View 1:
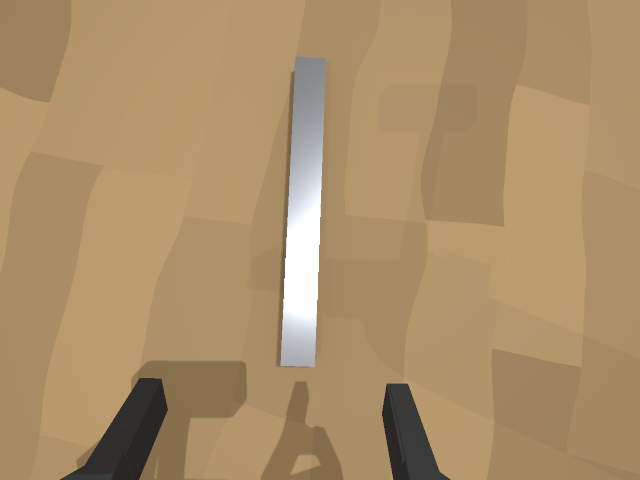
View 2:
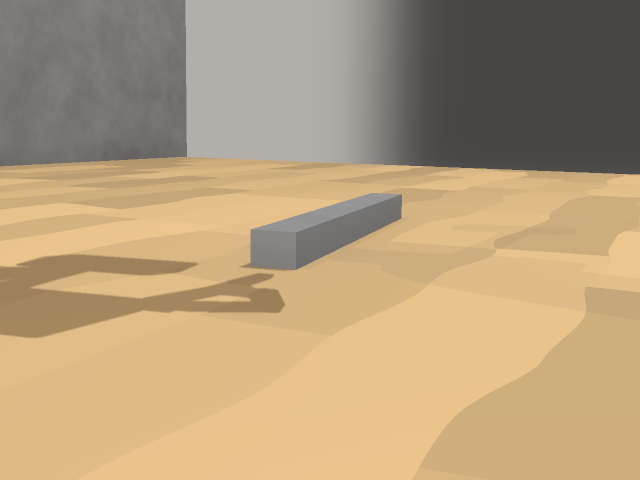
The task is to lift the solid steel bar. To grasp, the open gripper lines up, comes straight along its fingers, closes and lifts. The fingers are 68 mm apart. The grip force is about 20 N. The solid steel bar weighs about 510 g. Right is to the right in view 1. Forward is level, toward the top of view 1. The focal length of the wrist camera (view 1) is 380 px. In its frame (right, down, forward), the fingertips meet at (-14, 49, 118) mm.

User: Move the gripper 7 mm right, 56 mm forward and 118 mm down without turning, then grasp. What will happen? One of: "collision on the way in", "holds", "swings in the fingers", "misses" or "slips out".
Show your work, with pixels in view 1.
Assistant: Open fingertips: (251, 253) and (357, 256)
Their height above the table: 9 mm
Way in: clear.
The fingers overlap it by 13 mm from their tips.
Width at the pads: 20 mm
Once gripped, the pads press on it head-on.
Weight: about 510 g
Center of mass: (304, 205)
The pads can hold that.
Answer: holds

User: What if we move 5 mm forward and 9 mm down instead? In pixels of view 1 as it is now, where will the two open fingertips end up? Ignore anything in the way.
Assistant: (175, 370) and (378, 375)

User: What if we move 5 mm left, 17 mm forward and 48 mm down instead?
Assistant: (197, 324) and (351, 328)

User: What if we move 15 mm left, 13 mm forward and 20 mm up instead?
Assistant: (78, 364) and (340, 370)

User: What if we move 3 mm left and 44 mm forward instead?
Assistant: (162, 254) and (371, 259)

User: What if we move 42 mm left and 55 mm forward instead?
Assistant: (44, 220) and (253, 226)

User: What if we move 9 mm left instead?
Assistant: (134, 394) and (354, 399)

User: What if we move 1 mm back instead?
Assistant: (164, 398) and (384, 403)

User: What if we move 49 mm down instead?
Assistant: (207, 364) and (362, 368)
